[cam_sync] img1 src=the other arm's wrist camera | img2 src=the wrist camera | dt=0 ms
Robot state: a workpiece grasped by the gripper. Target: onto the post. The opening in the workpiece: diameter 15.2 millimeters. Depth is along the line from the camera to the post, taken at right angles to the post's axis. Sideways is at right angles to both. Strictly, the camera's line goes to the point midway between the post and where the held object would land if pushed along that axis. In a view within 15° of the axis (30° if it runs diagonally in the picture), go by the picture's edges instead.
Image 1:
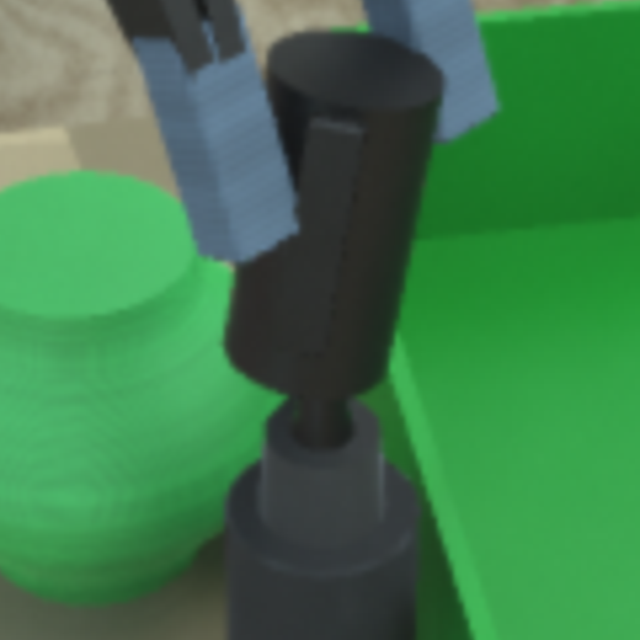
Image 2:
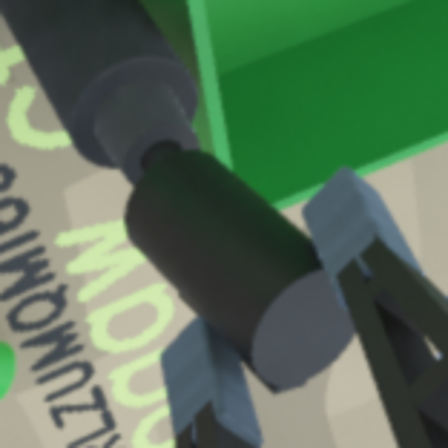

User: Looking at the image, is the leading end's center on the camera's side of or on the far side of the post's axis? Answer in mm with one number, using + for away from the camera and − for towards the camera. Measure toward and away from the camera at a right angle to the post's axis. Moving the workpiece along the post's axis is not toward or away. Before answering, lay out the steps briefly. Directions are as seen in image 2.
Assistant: Image 2: leading end at [176, 202], post at [180, 187]
Image 1: leading end at [305, 355], post at [322, 378]
Let g be the gap along the axis, d the offset away from image 2's camera, and s the offset to the right in image 2
s ≈ -1.7 mm
In image 2 it looks 1.5 mm out along the axis: 0.72 g + 0.69 d = 1.5
In image 1 it looks 2.4 mm out along the axis: 0.77 g - 0.59 d + 0.26 s = 2.4
Solving: g = 3.0 mm, d = -0.9 mm
So: -0.9
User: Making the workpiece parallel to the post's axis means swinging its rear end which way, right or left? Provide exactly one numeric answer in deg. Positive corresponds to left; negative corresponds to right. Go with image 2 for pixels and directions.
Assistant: 11
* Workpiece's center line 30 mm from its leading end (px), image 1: [350, 99]
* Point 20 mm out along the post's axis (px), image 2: [235, 277]
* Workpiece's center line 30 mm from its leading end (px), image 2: [294, 313]
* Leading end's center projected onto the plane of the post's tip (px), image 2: [168, 190]
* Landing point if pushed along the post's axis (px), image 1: [305, 377]
